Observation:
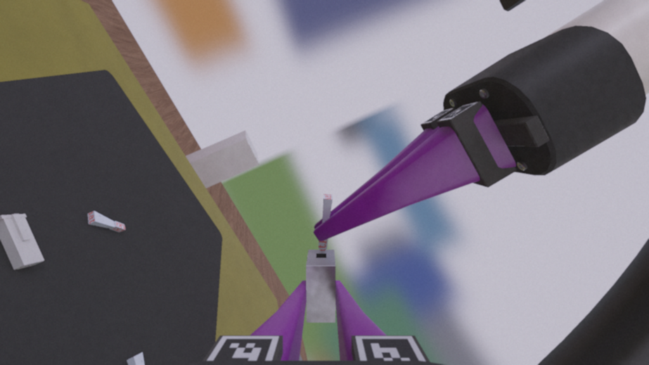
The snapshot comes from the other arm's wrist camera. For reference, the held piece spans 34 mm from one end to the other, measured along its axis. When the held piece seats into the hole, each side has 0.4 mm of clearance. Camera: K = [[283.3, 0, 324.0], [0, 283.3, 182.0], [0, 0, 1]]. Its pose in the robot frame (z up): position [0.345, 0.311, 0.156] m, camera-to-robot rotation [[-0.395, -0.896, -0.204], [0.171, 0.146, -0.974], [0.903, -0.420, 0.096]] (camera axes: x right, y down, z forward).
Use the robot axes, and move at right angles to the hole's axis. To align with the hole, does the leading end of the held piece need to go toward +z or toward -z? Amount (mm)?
1.6 mm -z
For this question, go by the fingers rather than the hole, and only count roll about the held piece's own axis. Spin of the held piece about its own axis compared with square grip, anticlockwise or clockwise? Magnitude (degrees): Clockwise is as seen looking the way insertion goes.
Unclear from this view: somewhere between 22° clockwise and 32° anticlockwise. A closer look or another angle would help.
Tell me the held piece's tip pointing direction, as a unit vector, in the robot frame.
[-0.87, -0.12, -0.47]
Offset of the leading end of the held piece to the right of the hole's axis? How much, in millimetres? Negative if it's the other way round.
0.5
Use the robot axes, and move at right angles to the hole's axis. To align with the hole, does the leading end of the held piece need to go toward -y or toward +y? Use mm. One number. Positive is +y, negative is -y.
7.6
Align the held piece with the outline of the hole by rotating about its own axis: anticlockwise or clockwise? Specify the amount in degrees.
Hard to tell from this view: probably between 45° clockwise and 9° anticlockwise. A closer look or another angle would help.
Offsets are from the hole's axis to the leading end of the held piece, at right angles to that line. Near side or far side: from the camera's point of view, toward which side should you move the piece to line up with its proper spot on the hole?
Near side
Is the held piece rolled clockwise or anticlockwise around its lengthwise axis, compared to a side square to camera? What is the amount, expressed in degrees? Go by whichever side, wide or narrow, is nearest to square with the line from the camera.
Unclear from this view: probably between 35° clockwise and 19° anticlockwise. A closer look or another angle would help.
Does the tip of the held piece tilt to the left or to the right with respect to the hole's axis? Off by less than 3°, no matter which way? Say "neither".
Left
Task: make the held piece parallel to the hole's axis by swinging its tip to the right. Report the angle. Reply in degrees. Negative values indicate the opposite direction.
6
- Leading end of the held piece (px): (322, 249)
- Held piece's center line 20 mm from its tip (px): (325, 219)
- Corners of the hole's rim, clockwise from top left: (316, 253), (326, 253), (326, 257), (316, 257)
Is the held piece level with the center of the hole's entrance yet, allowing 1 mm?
Yes
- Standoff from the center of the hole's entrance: 0.4 mm
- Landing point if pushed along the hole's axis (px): (322, 250)
